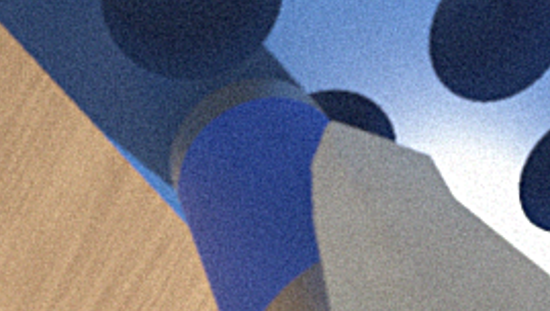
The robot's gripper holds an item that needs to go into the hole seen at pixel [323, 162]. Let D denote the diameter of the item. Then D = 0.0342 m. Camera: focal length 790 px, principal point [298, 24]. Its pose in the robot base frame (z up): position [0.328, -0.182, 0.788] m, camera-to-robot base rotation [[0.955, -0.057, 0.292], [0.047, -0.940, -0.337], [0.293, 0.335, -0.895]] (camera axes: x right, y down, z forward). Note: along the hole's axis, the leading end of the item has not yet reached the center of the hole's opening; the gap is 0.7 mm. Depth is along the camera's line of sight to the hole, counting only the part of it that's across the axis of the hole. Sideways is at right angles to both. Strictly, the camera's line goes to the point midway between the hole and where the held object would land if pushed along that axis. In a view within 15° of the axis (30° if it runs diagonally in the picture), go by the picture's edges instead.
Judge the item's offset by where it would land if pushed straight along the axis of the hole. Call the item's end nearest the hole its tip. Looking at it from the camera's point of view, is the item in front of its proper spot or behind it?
front

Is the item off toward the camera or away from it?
toward

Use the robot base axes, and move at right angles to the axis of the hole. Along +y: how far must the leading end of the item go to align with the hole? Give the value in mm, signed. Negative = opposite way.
-6.0

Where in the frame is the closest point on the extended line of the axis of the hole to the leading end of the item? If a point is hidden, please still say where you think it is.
[324, 164]

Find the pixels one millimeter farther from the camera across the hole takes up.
3.7

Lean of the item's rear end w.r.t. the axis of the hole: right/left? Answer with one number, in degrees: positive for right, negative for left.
1.4

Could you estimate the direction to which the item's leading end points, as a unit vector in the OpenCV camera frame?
[-0.33, -0.35, 0.88]

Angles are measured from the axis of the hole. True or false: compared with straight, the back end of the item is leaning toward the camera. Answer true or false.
false

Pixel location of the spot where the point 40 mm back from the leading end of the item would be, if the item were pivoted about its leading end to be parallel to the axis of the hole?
[305, 263]

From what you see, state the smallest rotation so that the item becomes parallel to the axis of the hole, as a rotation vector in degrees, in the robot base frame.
[-1, -2, 0]

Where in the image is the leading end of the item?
[248, 148]
